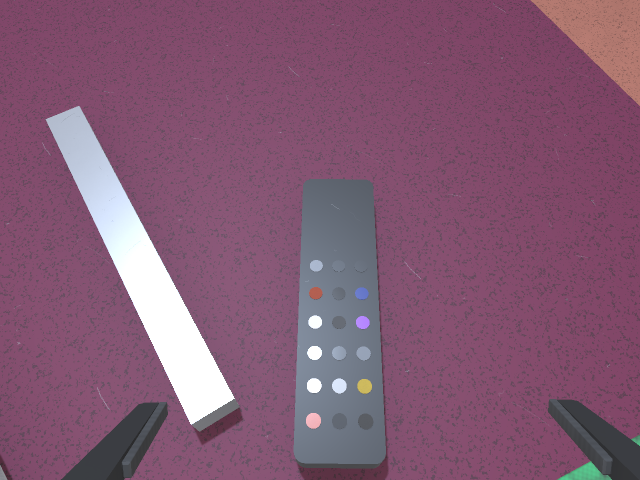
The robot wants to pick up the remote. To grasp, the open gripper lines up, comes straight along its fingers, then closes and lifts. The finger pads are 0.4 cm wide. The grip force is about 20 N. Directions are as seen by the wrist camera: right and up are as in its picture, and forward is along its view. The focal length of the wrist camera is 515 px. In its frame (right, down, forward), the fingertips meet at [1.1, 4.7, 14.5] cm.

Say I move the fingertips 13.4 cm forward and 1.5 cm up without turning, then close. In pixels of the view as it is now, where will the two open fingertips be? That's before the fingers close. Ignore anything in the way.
[241, 298] and [438, 297]

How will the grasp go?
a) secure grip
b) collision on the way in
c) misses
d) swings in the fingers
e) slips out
a
